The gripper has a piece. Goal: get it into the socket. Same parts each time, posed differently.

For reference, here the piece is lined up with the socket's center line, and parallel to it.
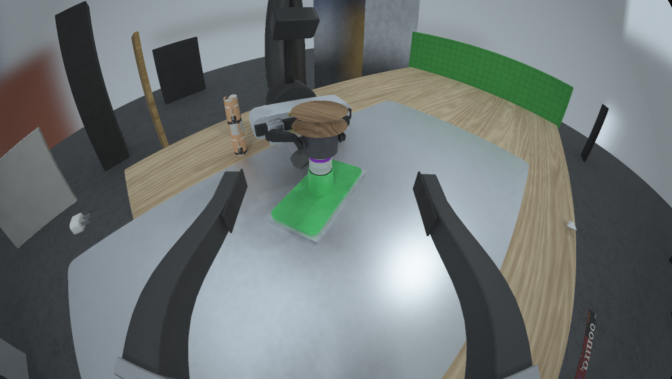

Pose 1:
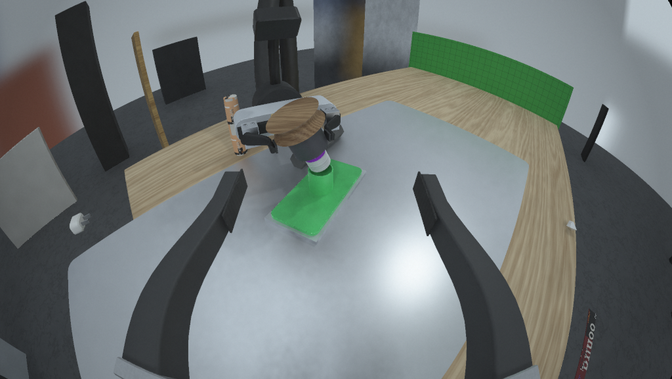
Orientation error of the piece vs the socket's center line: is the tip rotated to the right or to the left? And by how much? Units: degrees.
Right, 22 degrees

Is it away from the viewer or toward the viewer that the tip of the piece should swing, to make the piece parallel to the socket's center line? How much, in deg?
Toward, 8 degrees

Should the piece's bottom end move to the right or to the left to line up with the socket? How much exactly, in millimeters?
0 mm
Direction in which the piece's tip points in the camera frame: [0.36, 0.60, 0.71]

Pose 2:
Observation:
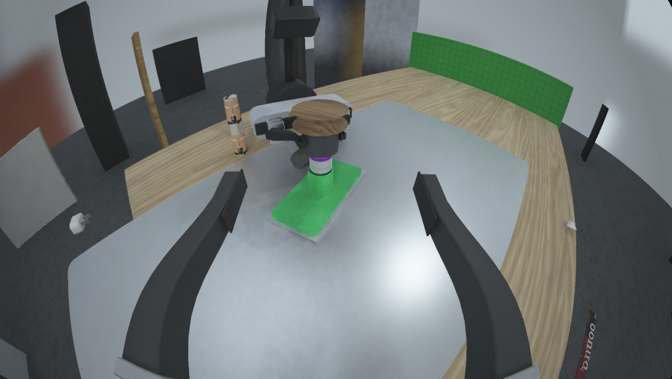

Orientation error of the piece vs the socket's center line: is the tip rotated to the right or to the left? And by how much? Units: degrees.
0 degrees

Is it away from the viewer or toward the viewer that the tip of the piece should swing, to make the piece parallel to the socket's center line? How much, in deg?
0 degrees

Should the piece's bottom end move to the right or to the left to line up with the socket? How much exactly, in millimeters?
0 mm
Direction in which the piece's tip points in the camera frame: [-0.01, 0.75, 0.66]

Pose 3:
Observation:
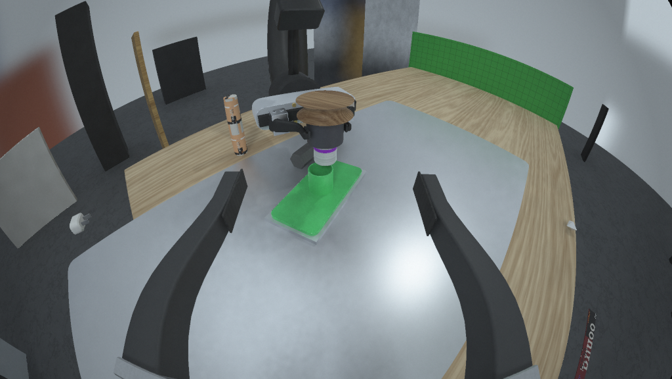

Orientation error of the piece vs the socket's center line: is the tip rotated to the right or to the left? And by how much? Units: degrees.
0 degrees

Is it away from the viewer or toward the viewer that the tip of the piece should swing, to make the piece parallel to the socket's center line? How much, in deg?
0 degrees

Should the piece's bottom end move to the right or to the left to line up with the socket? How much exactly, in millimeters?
Left, 5 mm
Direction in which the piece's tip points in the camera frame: [-0.01, 0.75, 0.66]

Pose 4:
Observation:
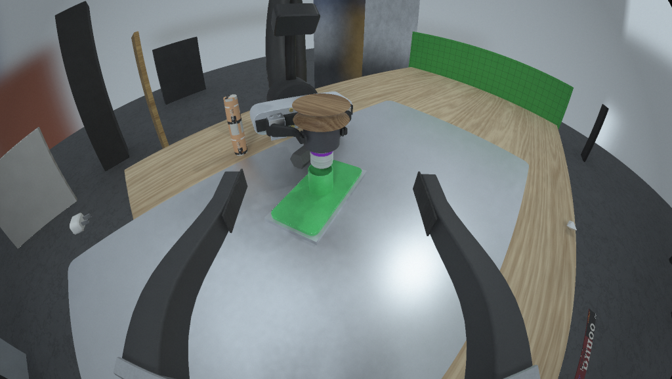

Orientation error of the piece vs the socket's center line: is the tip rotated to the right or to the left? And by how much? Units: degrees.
0 degrees

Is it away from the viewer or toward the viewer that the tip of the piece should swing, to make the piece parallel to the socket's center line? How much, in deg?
Toward, 2 degrees

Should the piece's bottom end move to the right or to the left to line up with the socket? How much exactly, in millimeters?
Left, 1 mm
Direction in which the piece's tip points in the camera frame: [-0.01, 0.72, 0.69]

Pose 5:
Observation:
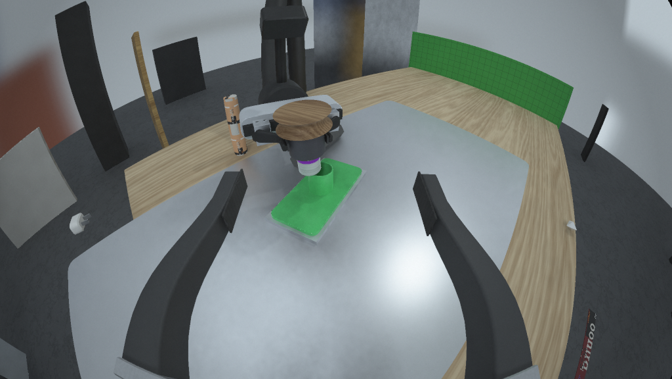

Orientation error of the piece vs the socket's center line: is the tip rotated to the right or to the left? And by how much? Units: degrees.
Right, 4 degrees

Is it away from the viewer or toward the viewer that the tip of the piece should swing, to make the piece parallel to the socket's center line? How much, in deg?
Toward, 3 degrees

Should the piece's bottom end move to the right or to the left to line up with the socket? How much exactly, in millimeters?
Right, 11 mm
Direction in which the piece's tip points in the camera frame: [0.06, 0.72, 0.69]

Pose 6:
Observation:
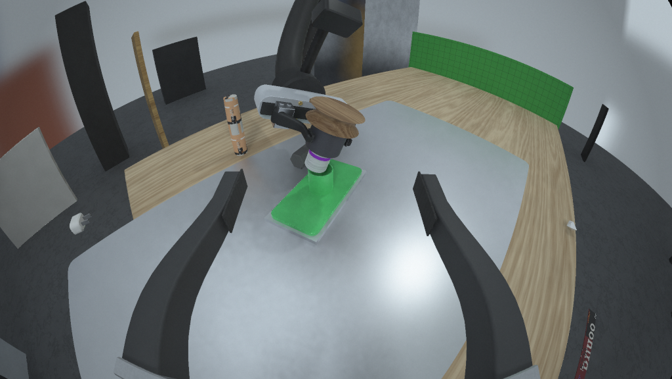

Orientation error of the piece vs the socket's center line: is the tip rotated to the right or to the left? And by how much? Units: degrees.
Left, 20 degrees

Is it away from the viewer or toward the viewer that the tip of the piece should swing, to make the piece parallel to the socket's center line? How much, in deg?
0 degrees

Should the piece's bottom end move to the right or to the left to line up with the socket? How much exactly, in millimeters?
Right, 6 mm
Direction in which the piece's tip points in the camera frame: [-0.35, 0.72, 0.60]

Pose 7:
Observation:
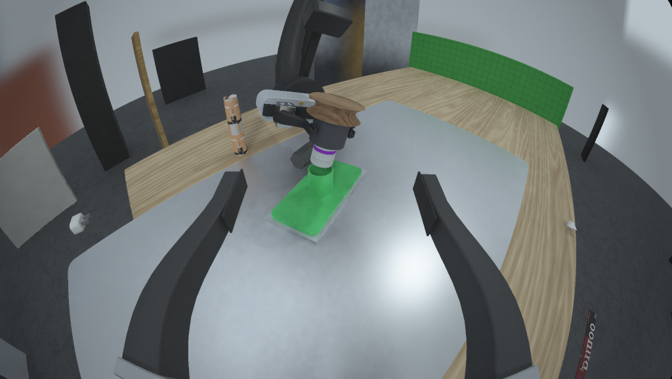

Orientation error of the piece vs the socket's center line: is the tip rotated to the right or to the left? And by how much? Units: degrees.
Left, 14 degrees

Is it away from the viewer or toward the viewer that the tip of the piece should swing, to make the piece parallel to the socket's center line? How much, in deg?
Away, 6 degrees

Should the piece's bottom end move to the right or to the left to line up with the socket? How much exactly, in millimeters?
Left, 1 mm
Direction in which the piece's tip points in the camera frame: [-0.25, 0.80, 0.55]
